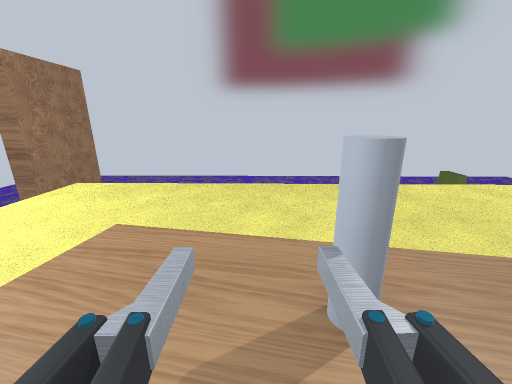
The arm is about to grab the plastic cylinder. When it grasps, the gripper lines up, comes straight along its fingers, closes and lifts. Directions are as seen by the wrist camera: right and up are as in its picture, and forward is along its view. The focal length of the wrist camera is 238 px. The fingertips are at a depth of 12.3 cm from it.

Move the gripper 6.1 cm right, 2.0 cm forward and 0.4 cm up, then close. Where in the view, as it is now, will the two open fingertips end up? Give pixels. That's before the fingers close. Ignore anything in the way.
[303, 243] and [409, 242]

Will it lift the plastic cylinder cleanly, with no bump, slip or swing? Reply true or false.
true
